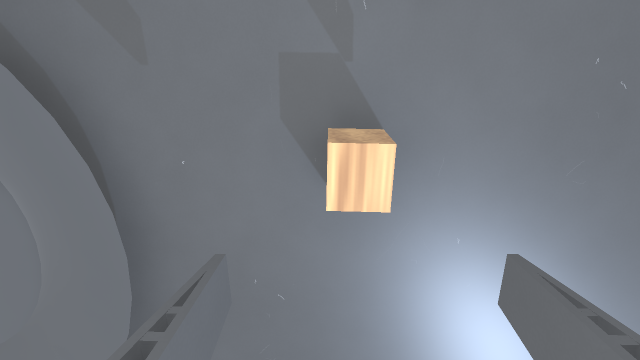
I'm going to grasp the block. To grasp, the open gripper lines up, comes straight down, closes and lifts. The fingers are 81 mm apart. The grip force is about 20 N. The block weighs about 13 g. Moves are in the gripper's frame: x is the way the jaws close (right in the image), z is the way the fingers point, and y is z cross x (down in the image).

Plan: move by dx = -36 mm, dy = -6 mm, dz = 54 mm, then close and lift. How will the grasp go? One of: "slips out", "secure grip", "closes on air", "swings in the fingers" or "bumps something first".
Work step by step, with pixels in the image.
Open fingertips: (181, 196) and (361, 195)
Their height above the table: 13 mm
Way in: a finger hits the block at (374, 191).
Answer: bumps something first

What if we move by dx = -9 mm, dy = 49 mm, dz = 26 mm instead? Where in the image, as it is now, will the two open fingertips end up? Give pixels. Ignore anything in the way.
(236, 339) and (429, 340)

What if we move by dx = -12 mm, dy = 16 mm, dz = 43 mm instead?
(234, 251) and (419, 251)

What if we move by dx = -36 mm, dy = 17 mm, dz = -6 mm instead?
(111, 339) and (380, 341)
